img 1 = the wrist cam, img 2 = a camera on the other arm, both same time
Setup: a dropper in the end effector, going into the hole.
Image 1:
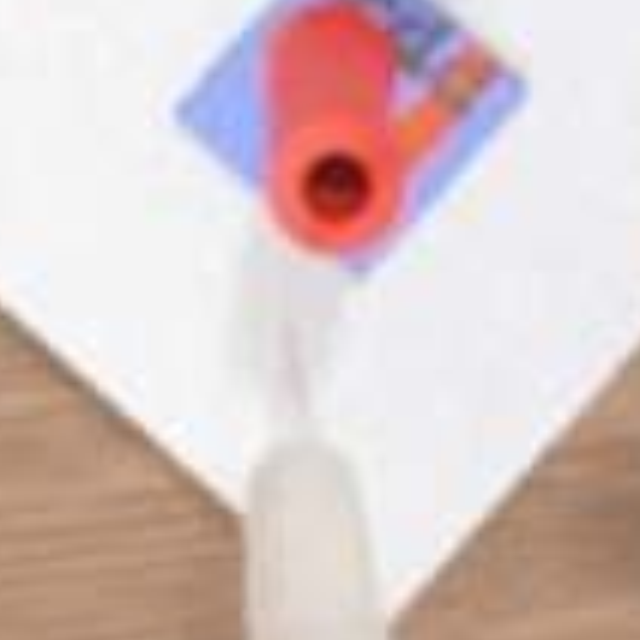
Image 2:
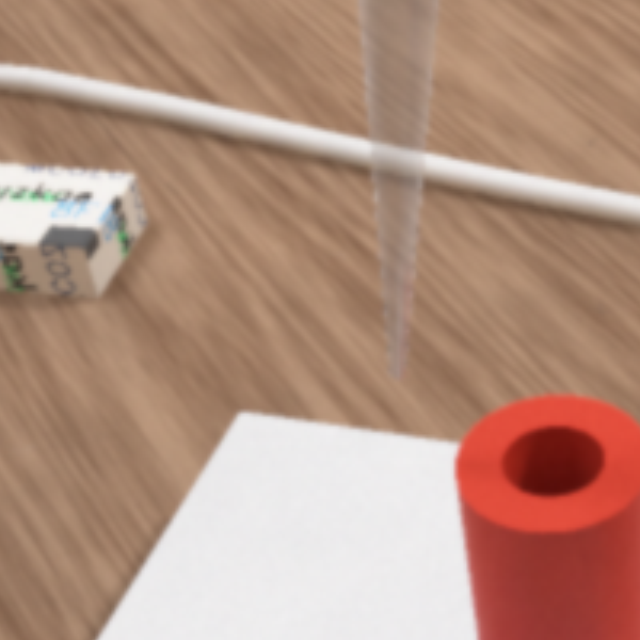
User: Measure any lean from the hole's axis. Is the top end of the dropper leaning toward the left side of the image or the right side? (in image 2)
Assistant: Right side
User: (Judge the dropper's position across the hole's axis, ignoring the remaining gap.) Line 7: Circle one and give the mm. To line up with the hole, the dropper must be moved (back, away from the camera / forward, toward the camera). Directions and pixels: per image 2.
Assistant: Forward, toward the camera, 3.0 mm
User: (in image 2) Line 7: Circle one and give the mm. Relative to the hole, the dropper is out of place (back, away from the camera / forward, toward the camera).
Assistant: Back, away from the camera, 3.0 mm
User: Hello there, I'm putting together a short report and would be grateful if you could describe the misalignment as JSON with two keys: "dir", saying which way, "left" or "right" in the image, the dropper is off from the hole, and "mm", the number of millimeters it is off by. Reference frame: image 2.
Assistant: {"dir": "left", "mm": 13.5}
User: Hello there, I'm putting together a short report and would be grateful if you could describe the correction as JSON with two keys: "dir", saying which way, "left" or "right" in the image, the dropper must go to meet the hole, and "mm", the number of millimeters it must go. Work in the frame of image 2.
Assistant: {"dir": "right", "mm": 13.5}
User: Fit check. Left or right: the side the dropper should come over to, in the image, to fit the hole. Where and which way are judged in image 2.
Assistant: Right
